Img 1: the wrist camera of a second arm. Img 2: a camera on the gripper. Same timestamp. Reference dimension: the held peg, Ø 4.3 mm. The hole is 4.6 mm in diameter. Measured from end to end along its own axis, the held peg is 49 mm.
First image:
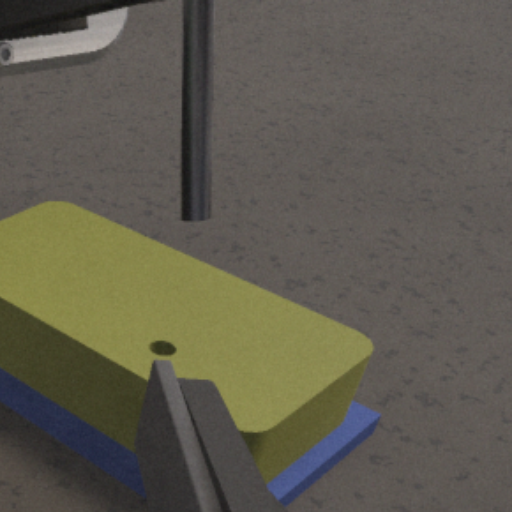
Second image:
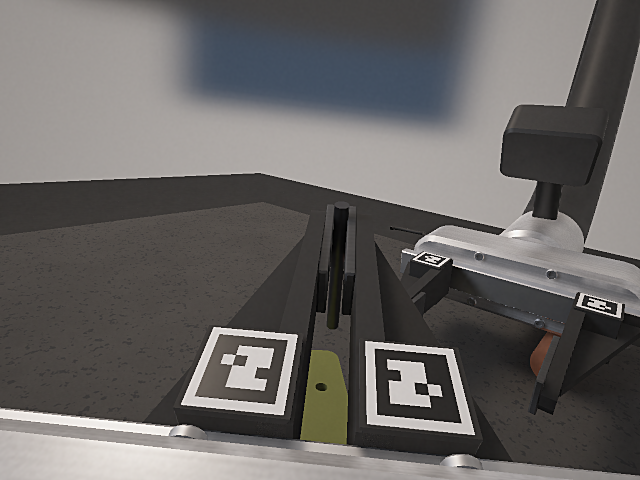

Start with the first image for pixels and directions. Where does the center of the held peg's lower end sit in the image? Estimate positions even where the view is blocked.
(195, 218)
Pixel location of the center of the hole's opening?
(162, 348)
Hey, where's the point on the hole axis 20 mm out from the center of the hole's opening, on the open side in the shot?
(186, 243)
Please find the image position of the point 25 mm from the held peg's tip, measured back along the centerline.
(198, 38)
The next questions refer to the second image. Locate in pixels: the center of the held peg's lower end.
(332, 325)
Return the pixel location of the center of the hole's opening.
(321, 387)
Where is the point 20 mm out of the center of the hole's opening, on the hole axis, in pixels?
(327, 340)
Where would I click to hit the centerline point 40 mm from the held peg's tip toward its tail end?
(339, 230)
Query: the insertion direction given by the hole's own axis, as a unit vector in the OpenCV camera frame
[-0.11, 0.95, 0.29]
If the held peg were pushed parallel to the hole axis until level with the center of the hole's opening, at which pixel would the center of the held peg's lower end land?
(324, 384)
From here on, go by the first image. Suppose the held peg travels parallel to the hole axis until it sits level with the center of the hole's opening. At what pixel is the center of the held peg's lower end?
(164, 354)
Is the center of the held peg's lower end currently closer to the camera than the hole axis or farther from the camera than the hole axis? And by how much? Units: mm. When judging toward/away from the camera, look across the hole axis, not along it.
closer, 1.8 mm
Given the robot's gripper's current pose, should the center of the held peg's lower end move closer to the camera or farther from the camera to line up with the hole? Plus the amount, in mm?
farther, 1.8 mm
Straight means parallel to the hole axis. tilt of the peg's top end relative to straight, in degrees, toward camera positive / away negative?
-14°
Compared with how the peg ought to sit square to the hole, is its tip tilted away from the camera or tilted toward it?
Toward it
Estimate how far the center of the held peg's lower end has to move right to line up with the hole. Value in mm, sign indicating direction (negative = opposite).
-0.6
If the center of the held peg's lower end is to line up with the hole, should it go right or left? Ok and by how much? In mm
left, 0.6 mm
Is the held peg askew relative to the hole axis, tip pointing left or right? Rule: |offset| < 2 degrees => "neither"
right
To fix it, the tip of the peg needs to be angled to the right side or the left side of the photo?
It needs to be angled to the left side.
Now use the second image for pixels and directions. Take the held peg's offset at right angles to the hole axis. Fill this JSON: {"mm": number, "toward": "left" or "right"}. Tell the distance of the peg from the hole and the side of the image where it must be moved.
{"mm": 1.0, "toward": "left"}
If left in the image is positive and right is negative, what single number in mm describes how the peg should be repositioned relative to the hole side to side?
+1.0 mm
